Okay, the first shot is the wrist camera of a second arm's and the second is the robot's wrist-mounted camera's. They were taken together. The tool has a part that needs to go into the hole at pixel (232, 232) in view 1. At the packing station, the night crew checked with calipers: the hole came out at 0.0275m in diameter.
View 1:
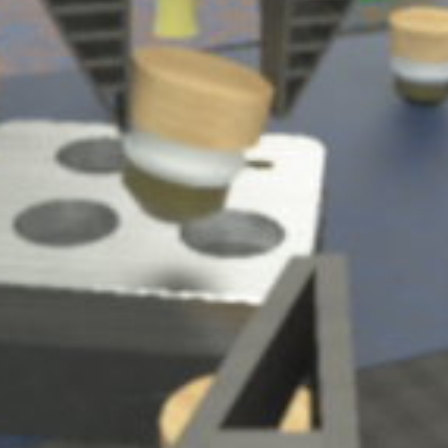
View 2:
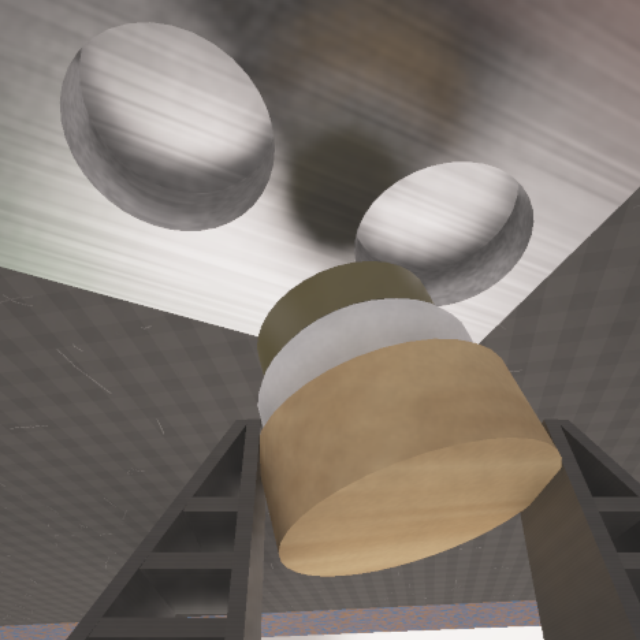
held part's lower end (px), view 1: [168, 212]
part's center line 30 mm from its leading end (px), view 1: [197, 95]
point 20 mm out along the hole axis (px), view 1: [233, 159]
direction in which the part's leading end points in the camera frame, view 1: [-0.26, 0.89, 0.38]
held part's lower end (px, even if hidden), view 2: [333, 305]
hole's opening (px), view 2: [441, 244]
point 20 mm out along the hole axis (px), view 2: [462, 339]
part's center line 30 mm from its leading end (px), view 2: [401, 474]
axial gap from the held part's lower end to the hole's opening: 10 mm
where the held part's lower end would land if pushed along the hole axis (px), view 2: [331, 263]
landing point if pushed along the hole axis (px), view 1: [168, 247]
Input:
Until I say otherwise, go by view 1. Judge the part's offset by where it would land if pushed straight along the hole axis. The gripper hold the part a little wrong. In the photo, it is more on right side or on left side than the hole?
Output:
Left side
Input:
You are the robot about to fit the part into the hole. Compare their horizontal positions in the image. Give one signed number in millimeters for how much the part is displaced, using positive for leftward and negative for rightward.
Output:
+16 mm
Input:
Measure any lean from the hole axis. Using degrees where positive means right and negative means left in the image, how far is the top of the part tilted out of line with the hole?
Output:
14°
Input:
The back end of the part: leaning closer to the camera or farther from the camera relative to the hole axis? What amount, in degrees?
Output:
farther, 4 deg
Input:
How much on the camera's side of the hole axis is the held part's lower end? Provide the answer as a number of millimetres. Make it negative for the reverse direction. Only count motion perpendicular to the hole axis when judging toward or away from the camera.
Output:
8
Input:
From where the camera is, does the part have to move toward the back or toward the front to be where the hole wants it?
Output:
back
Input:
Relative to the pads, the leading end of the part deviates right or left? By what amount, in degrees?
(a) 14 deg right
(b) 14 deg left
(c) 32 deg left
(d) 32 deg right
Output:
b
